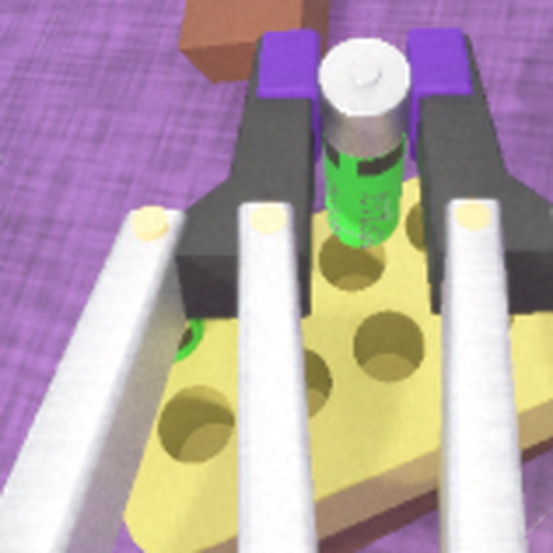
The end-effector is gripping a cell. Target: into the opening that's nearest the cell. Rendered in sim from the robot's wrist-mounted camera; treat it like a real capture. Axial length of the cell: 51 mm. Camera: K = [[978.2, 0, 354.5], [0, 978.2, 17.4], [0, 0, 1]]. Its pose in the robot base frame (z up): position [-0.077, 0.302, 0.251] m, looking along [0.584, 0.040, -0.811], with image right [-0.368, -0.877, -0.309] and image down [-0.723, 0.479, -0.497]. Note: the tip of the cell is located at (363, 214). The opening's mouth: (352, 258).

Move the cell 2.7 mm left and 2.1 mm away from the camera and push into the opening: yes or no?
No. Swing the cell's tail end 2° away from the camera, pivoting on its tip. Then make that move, and slide it straight in.
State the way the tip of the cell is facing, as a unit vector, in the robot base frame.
[0.04, 0.31, -0.95]
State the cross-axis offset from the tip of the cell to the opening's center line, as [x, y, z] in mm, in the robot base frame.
[2.9, 1.7, 0.6]
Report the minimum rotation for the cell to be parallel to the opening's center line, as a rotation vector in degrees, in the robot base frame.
[0, 2, 1]
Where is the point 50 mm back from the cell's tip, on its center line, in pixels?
(364, 74)
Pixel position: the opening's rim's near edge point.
(353, 291)
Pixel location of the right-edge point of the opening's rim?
(386, 257)
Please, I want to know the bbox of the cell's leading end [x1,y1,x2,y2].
[327, 181, 400, 248]
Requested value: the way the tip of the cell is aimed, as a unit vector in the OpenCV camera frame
[0.00, 0.59, 0.81]
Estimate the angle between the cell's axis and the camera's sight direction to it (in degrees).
25°
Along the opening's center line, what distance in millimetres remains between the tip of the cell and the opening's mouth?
24.7 mm
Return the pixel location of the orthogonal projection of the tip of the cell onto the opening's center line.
(349, 204)
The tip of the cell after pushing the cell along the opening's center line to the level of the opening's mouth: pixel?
(365, 267)
